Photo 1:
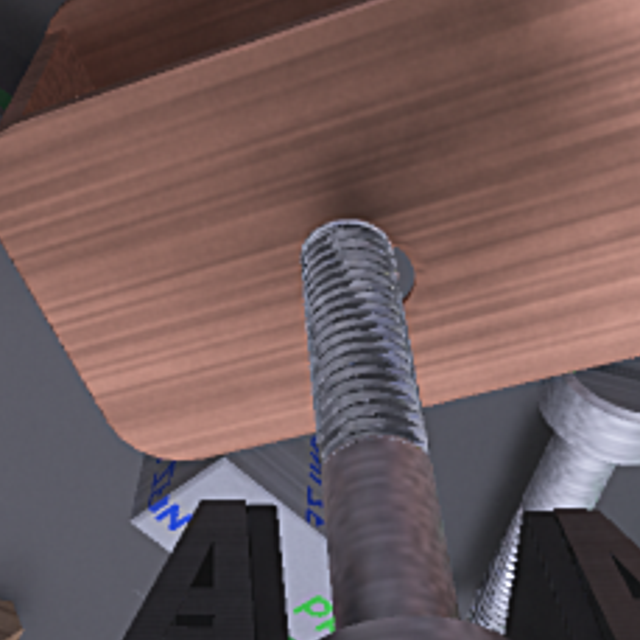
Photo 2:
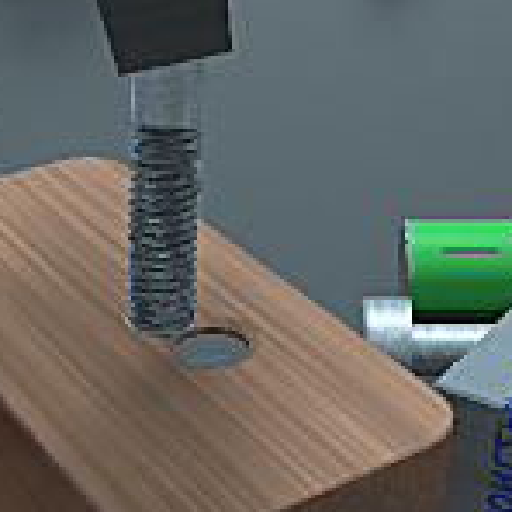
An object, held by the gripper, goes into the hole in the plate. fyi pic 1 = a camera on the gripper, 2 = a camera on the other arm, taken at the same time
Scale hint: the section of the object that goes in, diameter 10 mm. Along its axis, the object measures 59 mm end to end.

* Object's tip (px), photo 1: (346, 252)
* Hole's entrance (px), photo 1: (364, 284)
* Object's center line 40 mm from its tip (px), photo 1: (389, 572)
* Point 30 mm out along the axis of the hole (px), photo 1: (362, 477)
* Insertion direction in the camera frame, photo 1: [0.13, -0.52, 0.84]
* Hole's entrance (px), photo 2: (211, 341)
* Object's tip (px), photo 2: (160, 324)
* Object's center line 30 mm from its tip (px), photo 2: (167, 117)
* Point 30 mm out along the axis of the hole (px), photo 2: (206, 149)
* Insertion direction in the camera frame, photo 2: [0.01, 0.87, 0.50]
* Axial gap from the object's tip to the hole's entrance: 5 mm
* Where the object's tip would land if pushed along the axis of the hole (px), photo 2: (161, 354)
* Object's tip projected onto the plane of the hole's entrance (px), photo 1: (346, 227)

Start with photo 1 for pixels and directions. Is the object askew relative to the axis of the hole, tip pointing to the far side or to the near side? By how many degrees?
Near side, 5 degrees

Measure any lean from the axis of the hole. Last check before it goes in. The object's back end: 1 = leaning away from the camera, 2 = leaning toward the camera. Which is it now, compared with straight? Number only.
1

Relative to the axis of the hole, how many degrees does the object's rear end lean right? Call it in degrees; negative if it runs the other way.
6

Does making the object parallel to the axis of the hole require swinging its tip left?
No

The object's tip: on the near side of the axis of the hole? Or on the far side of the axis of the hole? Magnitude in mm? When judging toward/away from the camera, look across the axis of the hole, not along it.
Near side, 8 mm

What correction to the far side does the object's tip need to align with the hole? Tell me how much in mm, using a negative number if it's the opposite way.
8

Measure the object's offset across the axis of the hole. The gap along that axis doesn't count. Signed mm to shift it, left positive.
-2 mm

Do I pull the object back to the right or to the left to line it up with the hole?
right

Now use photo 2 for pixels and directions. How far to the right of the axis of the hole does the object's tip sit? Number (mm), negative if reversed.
-7
